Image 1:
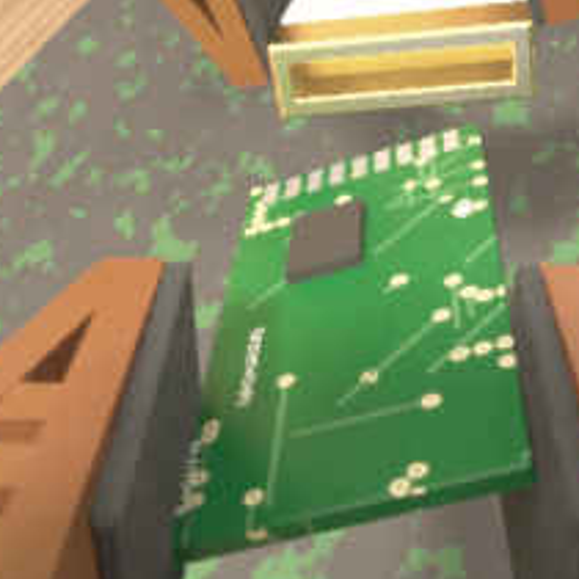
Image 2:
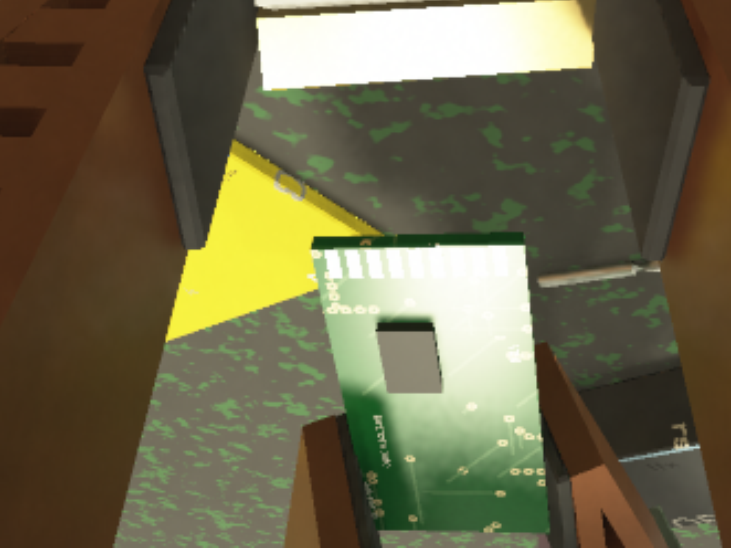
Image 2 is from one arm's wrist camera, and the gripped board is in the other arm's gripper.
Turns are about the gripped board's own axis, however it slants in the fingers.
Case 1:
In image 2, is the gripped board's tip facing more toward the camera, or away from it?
Toward
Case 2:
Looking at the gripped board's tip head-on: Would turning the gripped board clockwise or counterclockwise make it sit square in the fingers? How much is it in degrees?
Counterclockwise, 20 degrees
